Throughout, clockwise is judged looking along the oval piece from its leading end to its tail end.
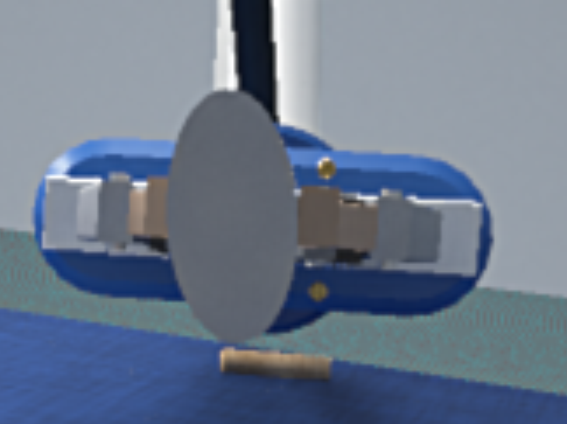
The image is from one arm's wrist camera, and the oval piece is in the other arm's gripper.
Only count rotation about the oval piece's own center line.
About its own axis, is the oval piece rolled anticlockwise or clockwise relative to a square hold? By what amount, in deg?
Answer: Anticlockwise, 6 deg
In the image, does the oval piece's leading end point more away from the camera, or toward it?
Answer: Toward
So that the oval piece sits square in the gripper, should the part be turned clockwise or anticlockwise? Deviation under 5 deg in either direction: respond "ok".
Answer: Clockwise
